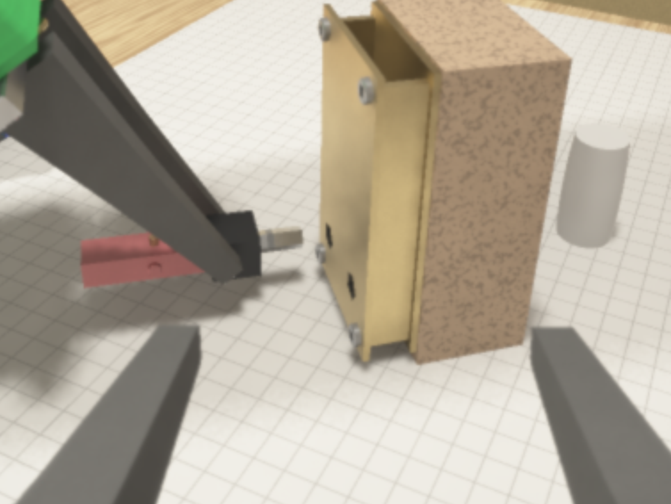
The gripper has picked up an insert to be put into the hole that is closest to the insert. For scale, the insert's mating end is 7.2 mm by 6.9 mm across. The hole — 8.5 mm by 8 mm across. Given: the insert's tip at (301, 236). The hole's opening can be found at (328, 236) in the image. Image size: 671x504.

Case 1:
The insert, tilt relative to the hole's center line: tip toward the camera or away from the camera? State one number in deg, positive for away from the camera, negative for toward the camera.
-1.1

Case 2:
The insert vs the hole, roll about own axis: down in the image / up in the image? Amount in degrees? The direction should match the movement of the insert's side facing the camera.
Unclear from this view: probably between 32.0° up and 6.0° down. A closer look or another angle would help.

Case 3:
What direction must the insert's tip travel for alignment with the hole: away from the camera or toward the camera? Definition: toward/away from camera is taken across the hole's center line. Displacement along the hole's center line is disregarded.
toward

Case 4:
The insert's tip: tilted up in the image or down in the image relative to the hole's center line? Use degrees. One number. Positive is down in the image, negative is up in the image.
1.1

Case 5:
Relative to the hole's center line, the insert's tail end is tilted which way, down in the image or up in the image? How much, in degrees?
up, 1.1°
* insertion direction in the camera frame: [0.96, -0.11, 0.28]
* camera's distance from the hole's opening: 27.0 cm
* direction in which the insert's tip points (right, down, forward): [0.96, -0.09, 0.25]
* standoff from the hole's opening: 7 mm
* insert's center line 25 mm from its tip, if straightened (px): (223, 248)
